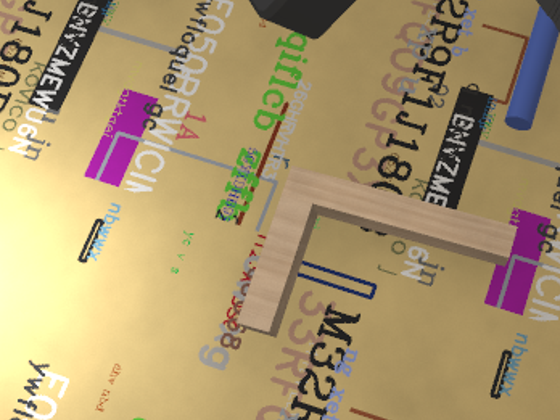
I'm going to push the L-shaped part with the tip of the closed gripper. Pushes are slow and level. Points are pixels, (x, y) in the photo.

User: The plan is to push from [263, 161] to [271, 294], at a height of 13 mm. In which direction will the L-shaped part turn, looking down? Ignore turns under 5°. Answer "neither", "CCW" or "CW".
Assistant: CCW
